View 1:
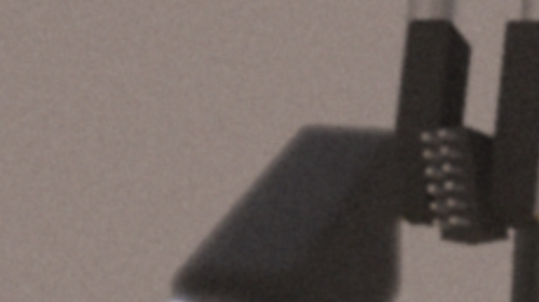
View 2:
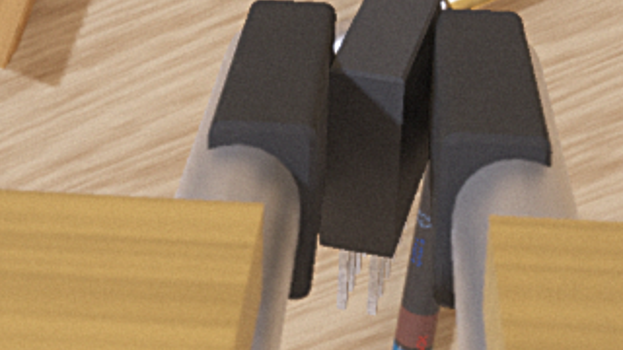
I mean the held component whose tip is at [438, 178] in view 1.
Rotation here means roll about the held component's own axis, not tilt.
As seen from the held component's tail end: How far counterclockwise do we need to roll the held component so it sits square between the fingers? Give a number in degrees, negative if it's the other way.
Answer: 11

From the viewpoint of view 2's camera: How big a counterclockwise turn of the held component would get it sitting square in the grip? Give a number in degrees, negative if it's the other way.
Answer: 11

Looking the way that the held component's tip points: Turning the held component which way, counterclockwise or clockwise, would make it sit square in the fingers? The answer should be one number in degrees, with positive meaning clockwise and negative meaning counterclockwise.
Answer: -11

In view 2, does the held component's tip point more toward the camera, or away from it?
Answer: away
